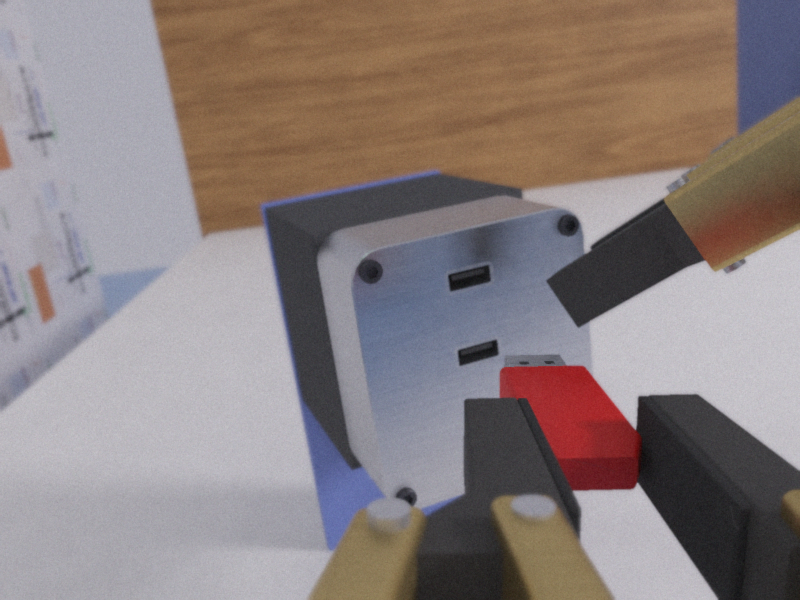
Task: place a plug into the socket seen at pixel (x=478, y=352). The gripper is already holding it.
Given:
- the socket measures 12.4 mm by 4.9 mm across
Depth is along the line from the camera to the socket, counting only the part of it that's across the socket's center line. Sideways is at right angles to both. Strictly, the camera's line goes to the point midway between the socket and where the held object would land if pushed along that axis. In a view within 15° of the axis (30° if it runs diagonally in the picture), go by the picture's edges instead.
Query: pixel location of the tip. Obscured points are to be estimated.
[531, 364]
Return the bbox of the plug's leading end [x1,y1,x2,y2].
[503, 354, 559, 375]
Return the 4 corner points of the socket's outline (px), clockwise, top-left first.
[457, 350], [497, 338], [499, 355], [459, 366]
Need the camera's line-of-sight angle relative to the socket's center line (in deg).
32.3°
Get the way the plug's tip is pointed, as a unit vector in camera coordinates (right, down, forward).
[-0.01, -0.22, 0.97]
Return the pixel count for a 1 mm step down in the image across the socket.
3.6
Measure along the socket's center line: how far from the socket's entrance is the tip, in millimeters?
43.4 mm
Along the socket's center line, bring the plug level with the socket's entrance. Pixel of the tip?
[447, 315]
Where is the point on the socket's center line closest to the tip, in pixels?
[566, 408]
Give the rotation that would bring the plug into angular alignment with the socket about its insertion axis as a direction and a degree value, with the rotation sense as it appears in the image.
anticlockwise 7.7 deg
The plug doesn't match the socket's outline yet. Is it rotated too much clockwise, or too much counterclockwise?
It's rotated too much clockwise.
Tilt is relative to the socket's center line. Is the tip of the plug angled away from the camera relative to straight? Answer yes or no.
yes
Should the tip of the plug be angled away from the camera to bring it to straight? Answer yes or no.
no
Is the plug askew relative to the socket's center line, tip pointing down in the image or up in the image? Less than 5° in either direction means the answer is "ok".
up
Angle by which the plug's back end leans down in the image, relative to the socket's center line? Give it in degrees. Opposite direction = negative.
10.4
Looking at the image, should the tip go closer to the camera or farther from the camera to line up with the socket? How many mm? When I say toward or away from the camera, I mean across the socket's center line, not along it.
farther, 14.3 mm
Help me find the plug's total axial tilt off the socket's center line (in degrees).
20.6°
